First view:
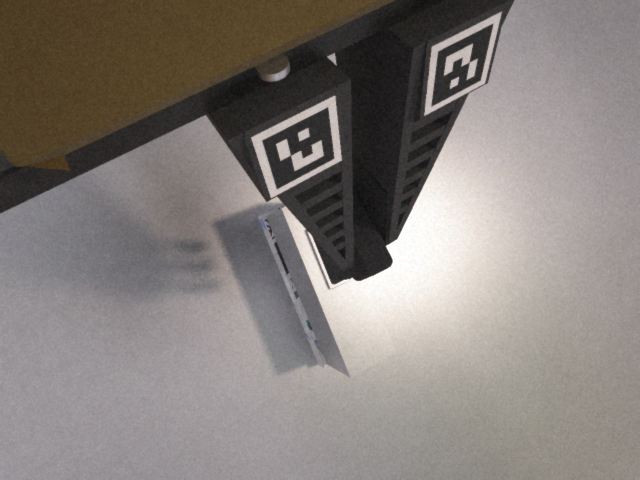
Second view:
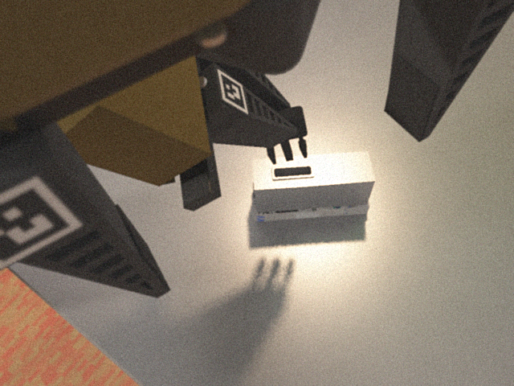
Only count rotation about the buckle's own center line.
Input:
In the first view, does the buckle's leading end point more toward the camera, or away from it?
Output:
Away
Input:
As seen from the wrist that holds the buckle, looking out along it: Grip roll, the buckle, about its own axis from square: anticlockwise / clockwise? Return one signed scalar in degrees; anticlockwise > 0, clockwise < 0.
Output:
-4
